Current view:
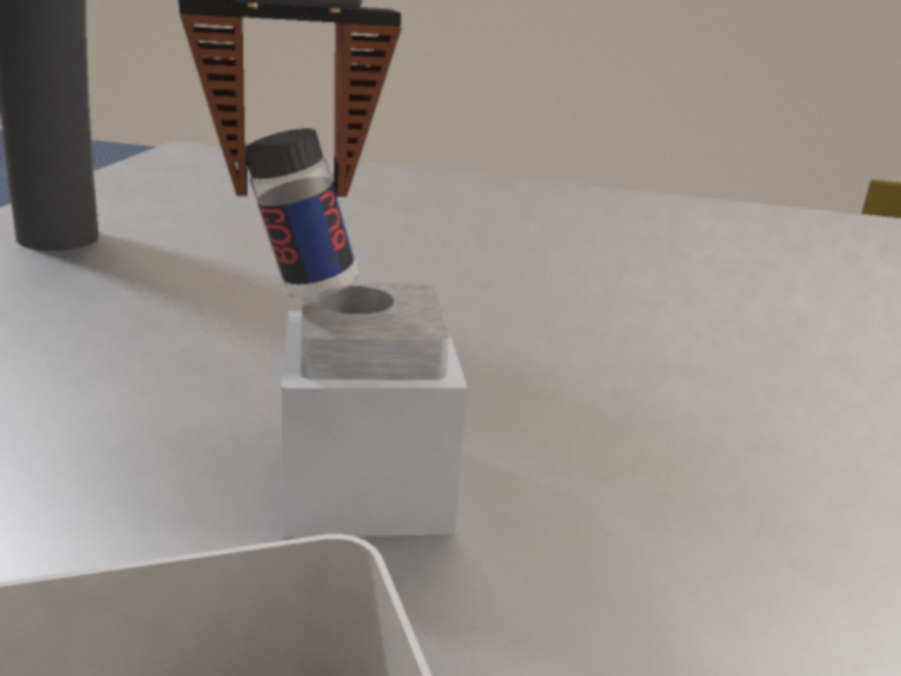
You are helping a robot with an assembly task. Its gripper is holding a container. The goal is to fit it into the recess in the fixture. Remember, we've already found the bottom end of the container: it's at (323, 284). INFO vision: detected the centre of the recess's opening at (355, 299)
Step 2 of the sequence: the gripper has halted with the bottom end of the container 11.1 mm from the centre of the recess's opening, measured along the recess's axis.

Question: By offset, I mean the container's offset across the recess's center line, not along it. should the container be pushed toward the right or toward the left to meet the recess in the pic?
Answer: toward the right

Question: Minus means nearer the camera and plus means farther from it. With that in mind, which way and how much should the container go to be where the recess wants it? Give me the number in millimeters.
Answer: +9.3 mm

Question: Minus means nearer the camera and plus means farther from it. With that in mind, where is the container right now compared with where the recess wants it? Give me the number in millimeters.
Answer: -9.3 mm

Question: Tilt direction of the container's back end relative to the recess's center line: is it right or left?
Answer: left

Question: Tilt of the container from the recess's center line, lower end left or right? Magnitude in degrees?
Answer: right, 16 degrees

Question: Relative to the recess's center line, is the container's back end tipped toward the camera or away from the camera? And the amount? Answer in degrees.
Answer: toward, 3 degrees

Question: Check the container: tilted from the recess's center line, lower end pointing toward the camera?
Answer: no
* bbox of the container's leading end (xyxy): [291, 270, 355, 299]
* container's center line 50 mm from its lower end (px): (294, 189)
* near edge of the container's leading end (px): (323, 297)
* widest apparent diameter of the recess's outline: 78 px
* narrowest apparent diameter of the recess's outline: 28 px
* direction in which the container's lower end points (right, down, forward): [0.21, 0.86, 0.46]
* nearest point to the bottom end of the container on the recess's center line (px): (356, 279)
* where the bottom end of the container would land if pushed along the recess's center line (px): (323, 305)
